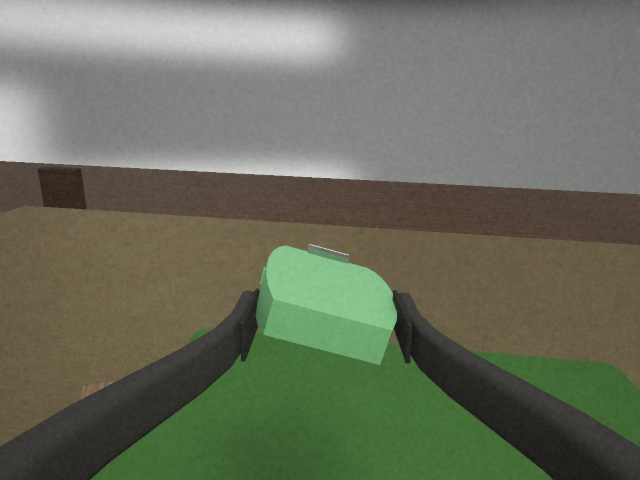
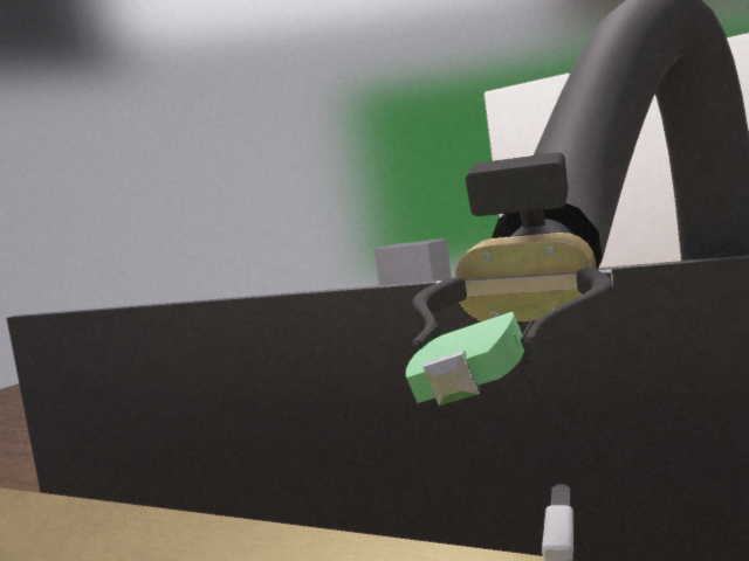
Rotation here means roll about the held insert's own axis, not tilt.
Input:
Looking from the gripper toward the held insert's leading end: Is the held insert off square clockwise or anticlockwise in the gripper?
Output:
Clockwise
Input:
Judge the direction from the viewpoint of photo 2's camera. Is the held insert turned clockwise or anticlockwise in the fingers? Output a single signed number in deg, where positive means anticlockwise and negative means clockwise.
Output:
16
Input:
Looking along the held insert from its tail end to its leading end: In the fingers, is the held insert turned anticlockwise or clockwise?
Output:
Clockwise
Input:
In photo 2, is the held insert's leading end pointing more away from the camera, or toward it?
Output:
Toward
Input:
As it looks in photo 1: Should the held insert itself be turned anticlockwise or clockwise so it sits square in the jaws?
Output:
Anticlockwise
